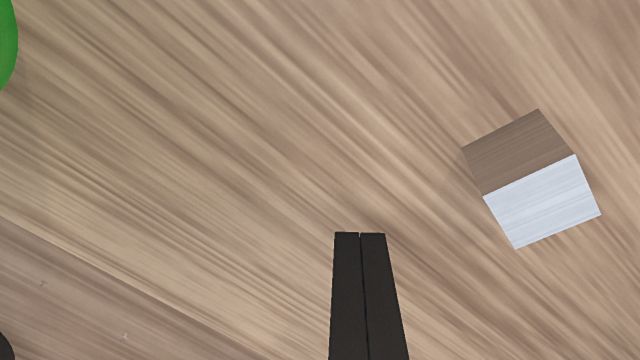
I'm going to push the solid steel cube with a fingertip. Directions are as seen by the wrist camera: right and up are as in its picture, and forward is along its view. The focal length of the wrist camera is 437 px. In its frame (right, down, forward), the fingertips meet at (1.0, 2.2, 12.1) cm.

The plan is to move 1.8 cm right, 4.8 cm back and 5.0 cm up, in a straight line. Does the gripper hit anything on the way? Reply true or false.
false
